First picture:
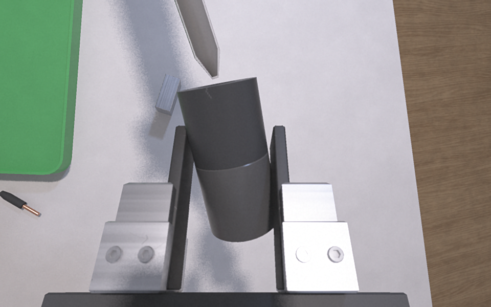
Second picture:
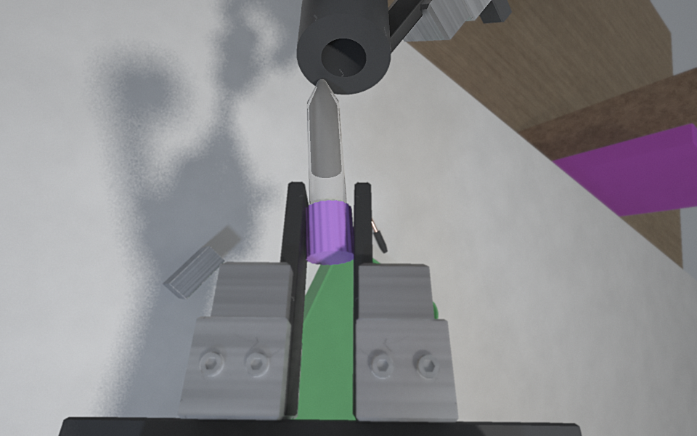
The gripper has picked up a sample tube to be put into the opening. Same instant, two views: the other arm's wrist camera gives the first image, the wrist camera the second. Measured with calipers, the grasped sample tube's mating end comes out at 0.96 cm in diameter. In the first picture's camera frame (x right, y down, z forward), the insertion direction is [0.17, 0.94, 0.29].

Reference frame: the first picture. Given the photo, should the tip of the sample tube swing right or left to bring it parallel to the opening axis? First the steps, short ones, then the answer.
Tip at [215, 78]
20 mm back along its center line: [196, 21]
If it were straight, that would be at [203, 18]
The difference has a component of 7.5 px left
At about 2.92 px/mm, that's 7.5 / 2.92 = 2.6 mm
Its rear end leans asin(2.6 / 20) = 7° that way, so its tip points right
Answer: left

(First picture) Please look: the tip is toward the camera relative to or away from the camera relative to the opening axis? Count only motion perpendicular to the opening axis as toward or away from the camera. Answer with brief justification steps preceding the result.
The first picture: tip at [215, 78], opening at [216, 84]
The second picture: tip at [321, 81], opening at [343, 58]
Let g be the gap along the axis, d the offset away from the first picture's camera, and s the offset to the right in the first picture
s ≈ 0.0 mm
In the first picture it looks 2.1 mm out along the axis: 1.0 g + 0.03 d = 2.1
In the second picture it looks -6.3 mm across the axis (right is positive): -0.68 d - 0.74 s = -6.3
Solving: g = 1.8 mm, d = 9.3 mm
Answer: away

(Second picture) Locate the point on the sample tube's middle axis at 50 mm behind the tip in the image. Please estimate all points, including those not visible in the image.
[330, 240]

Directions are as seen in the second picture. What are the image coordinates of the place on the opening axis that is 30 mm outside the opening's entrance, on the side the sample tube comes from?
[341, 140]

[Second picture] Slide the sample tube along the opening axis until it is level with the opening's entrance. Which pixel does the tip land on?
[322, 77]

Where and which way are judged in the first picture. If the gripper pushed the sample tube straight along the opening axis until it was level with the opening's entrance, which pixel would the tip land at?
[216, 83]
